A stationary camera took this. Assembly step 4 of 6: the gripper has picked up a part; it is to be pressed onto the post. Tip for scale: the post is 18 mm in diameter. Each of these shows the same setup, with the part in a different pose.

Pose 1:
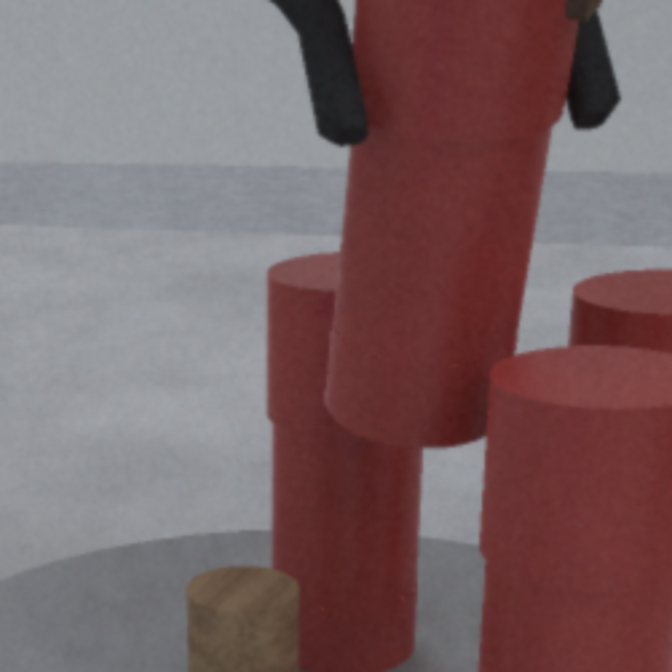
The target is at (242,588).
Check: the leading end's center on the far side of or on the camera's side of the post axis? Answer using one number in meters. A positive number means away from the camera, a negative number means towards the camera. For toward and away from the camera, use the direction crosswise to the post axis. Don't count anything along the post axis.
0.0092
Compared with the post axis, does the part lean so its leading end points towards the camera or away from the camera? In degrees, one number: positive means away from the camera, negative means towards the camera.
10.5

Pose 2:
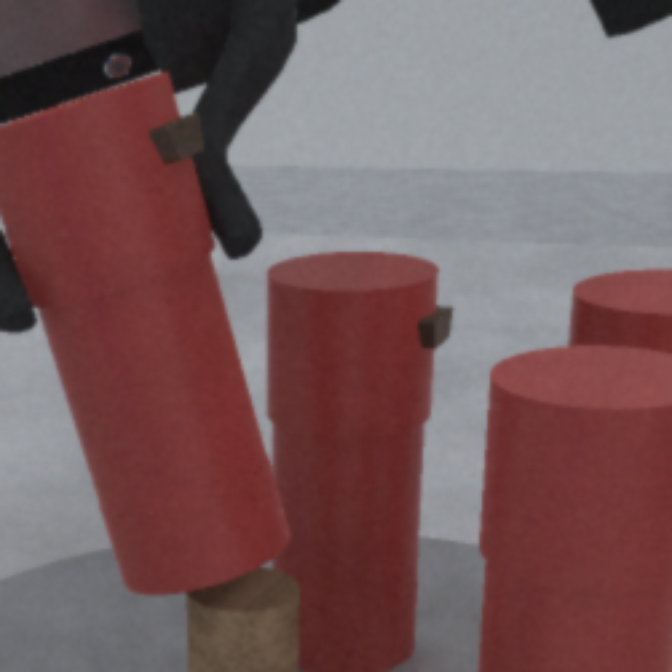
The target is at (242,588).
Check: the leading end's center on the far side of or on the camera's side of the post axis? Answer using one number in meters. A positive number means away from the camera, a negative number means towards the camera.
-0.0007
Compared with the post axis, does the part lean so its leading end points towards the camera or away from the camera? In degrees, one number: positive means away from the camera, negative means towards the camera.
-4.6

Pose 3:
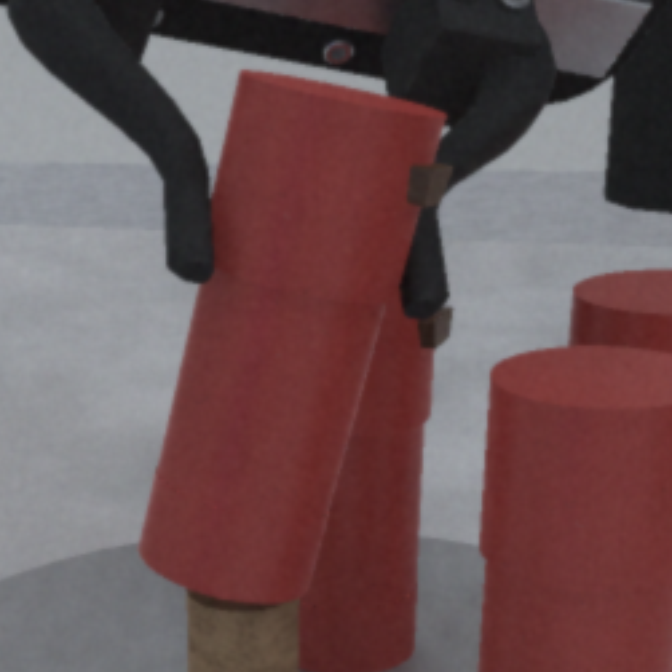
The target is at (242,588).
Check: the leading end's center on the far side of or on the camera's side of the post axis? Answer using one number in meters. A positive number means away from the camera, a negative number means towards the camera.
-0.0038
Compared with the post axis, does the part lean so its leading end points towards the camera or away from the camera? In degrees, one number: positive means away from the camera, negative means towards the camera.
-2.6

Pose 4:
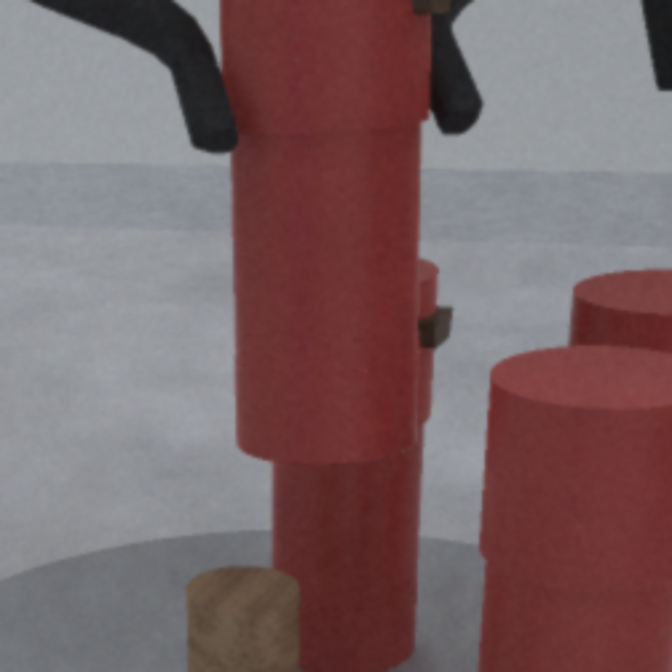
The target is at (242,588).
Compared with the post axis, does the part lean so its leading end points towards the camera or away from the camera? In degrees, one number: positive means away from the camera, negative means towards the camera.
-4.3

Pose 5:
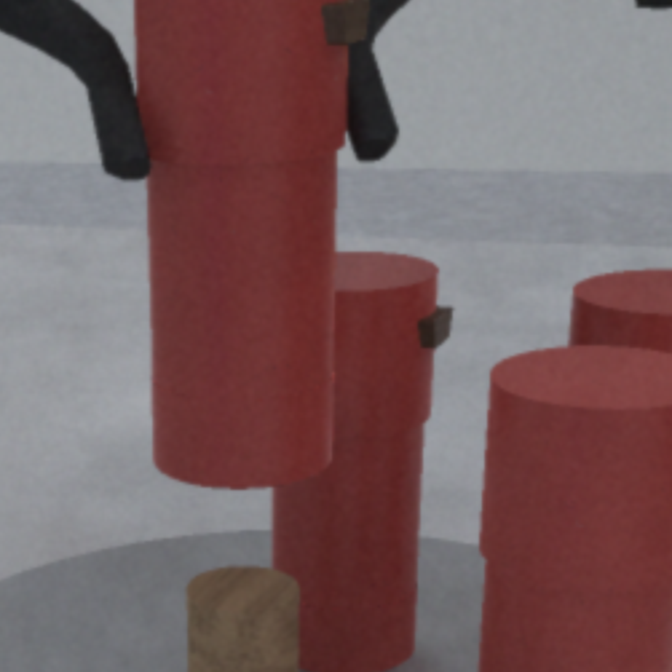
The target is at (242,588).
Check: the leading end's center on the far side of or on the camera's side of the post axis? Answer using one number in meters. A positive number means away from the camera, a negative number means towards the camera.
0.0000
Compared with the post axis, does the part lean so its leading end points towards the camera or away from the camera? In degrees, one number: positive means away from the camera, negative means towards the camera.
0.0

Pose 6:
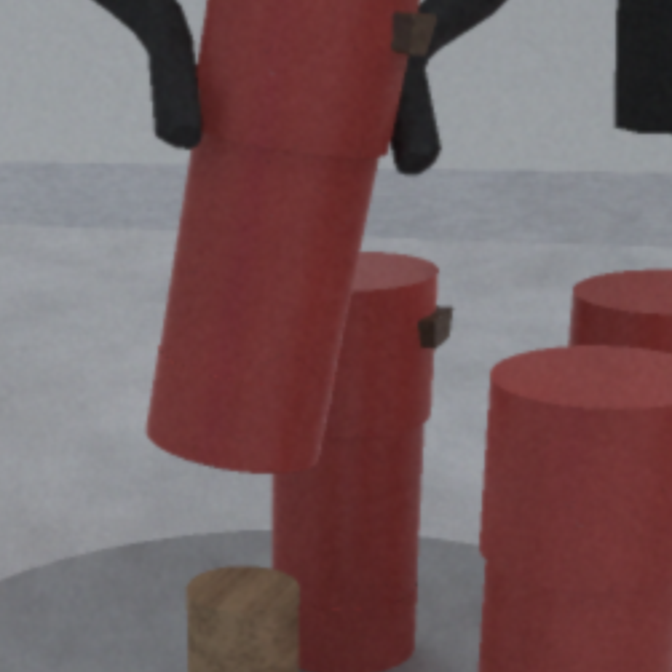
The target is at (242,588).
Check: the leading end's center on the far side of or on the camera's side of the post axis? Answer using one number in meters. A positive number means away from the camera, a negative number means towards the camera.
0.0045
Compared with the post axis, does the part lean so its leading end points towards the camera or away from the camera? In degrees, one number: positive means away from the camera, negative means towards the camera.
-2.3

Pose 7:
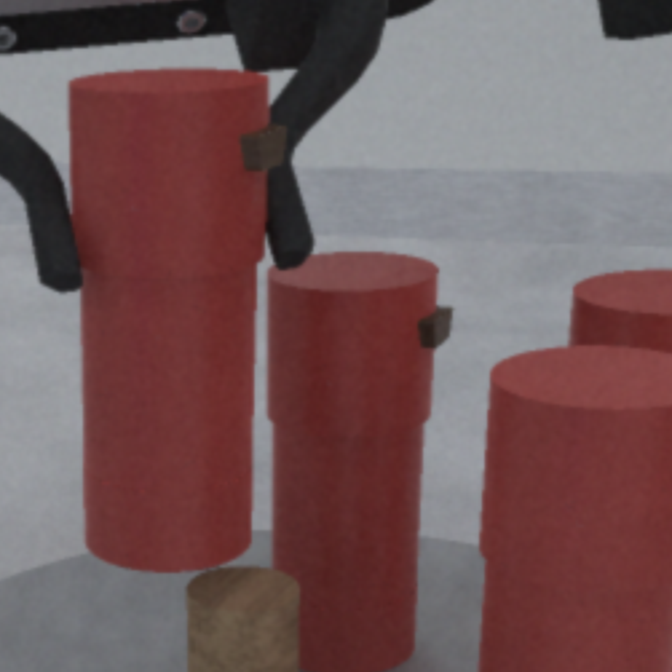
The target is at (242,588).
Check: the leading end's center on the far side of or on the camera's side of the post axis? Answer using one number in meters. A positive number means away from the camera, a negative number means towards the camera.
0.0088
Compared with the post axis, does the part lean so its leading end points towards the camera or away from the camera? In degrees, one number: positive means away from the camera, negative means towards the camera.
-0.3

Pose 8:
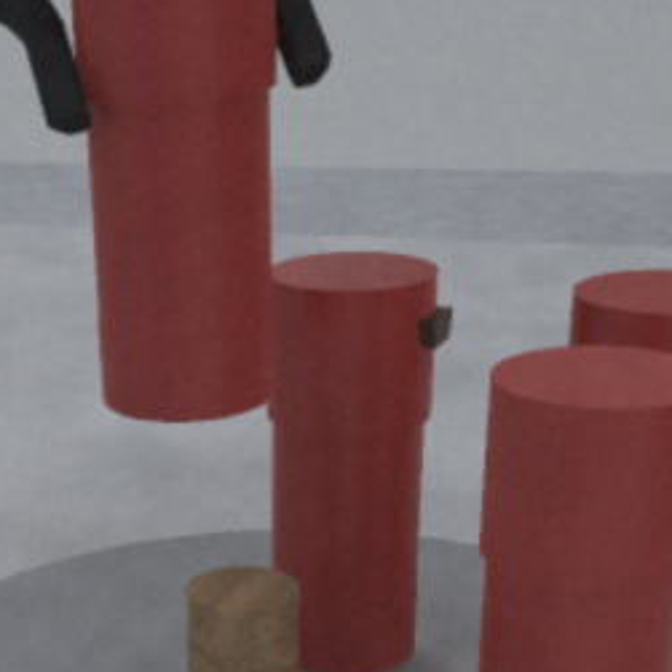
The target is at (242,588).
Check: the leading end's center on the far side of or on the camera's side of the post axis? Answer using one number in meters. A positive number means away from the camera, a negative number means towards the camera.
0.0113
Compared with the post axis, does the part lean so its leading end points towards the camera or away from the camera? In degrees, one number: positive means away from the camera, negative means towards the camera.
0.5
